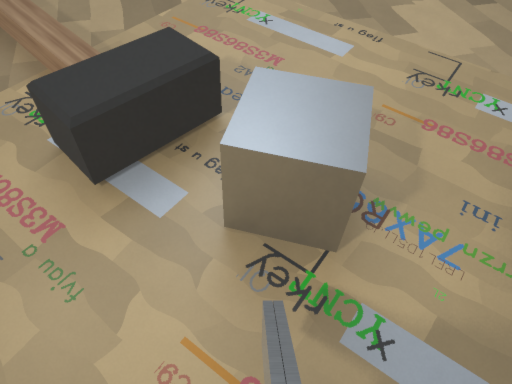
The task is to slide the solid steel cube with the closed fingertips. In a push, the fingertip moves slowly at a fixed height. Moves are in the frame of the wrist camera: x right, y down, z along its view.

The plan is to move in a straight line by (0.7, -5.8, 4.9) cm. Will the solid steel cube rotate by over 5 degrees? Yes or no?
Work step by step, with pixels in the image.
The push goes from (271, 321) to (281, 162).
In the image, it goes mostly up.
The center of mass is at (295, 159).
The push's line passes left of the center of mass.
Pushing up, left of the center of mass, turns it clockwise.
Answer: Yes
